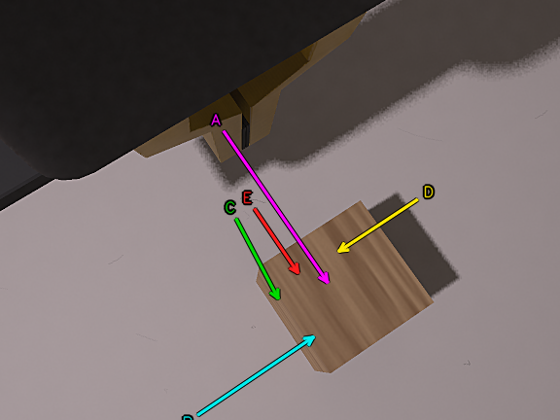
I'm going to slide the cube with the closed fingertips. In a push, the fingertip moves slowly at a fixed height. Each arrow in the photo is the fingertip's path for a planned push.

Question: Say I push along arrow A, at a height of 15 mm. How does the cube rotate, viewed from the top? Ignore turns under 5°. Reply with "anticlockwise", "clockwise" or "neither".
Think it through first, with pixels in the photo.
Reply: The push goes from (224, 131) to (327, 281).
In the photo, it goes mostly down.
The center of mass is at (336, 291).
The push's line passes through the center of mass.
Pushing down, through the center of mass, slides it with almost no turn.
Answer: neither
